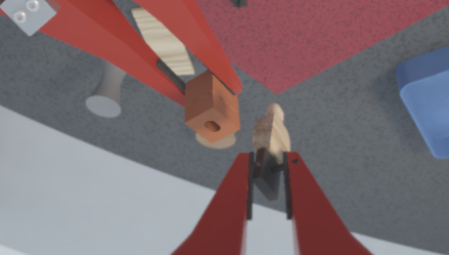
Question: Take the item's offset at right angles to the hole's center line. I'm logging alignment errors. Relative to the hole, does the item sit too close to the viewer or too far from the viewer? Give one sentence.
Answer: It sits too close to the viewer.
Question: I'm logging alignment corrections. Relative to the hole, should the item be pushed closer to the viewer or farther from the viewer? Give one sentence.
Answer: It should be pushed farther from the viewer.
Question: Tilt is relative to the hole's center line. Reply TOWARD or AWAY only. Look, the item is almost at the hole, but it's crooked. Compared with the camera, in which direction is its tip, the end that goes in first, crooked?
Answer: AWAY
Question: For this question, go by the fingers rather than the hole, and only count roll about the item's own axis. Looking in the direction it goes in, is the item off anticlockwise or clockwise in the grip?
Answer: anticlockwise
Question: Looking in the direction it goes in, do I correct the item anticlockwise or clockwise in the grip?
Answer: clockwise
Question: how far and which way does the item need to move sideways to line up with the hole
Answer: 25 mm left
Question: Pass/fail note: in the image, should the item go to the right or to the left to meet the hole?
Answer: To the left
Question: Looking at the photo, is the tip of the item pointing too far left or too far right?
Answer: It's pointing too far right.
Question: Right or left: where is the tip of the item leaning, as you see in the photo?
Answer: right
